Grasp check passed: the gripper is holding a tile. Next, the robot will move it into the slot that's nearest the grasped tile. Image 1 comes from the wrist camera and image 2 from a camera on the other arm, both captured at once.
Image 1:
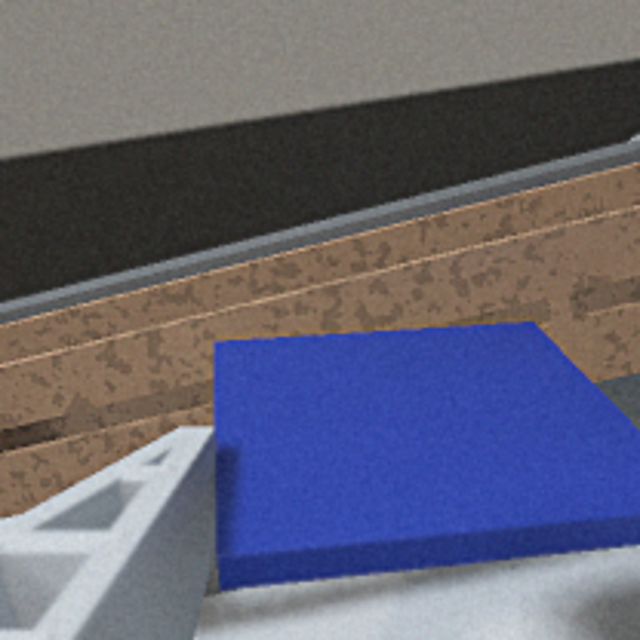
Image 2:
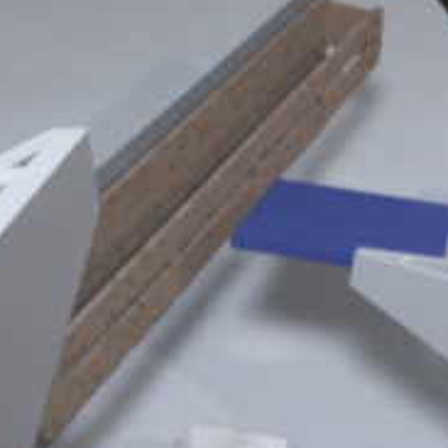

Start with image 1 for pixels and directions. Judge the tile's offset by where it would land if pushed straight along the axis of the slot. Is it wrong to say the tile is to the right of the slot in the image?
Yes
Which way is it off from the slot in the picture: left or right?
Left
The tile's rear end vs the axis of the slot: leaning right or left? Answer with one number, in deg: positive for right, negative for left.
+11
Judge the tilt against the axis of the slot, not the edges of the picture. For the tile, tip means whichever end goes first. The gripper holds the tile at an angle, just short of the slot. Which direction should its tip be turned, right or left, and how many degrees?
Right, 11 degrees
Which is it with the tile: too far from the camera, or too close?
Too close to the camera, 6.3 mm.
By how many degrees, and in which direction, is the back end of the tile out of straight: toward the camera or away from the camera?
4°, toward the camera
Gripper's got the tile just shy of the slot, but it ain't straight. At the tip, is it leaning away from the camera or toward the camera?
Away
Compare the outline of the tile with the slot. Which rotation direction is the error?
Clockwise
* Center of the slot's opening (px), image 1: (404, 347)
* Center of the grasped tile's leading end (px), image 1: (378, 343)
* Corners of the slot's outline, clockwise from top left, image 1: (259, 367), (547, 298), (553, 325), (268, 393)
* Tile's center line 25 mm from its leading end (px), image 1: (408, 405)
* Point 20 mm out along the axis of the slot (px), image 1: (403, 399)
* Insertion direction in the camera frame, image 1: [-0.01, -0.50, 0.87]
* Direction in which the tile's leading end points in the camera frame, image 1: [-0.20, -0.43, 0.88]
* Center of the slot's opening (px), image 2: (217, 212)
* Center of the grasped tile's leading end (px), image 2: (253, 210)
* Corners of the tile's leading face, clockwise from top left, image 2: (274, 177), (273, 188), (229, 247), (229, 235)
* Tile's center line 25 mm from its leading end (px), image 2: (331, 222)
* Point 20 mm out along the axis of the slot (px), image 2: (273, 230)
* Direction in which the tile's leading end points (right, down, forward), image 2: [-0.98, -0.15, 0.14]
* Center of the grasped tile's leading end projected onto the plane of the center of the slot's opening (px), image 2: (213, 197)
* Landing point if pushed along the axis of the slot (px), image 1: (381, 310)
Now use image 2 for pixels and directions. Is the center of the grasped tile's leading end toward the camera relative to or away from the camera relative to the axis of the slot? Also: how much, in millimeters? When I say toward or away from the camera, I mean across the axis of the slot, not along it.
6.4 mm toward
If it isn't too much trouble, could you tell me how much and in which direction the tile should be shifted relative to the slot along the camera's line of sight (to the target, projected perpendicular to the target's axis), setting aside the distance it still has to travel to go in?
6.4 mm away from the camera
